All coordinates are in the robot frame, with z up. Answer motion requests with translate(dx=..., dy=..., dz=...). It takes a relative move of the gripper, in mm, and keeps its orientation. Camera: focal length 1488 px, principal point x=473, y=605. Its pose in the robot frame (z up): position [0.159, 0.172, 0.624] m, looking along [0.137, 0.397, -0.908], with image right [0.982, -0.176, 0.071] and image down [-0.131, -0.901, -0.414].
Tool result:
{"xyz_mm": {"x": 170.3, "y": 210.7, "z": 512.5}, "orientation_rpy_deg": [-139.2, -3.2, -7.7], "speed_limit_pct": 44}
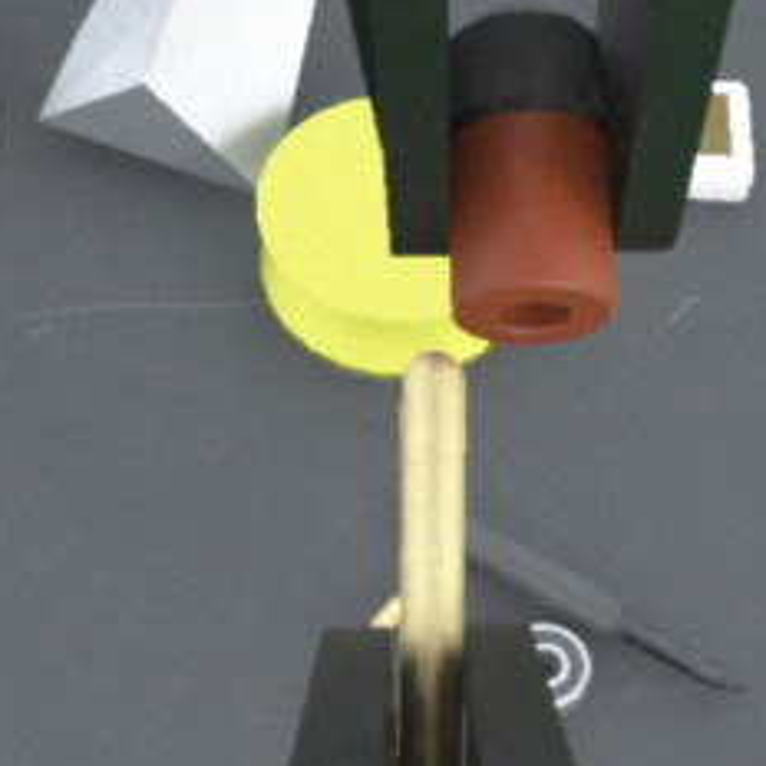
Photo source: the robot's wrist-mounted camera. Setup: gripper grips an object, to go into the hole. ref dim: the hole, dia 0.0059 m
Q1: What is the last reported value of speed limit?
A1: 44%
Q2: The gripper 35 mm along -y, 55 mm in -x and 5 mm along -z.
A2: translate(dx=-55.0, dy=-35.0, dz=-5.0)
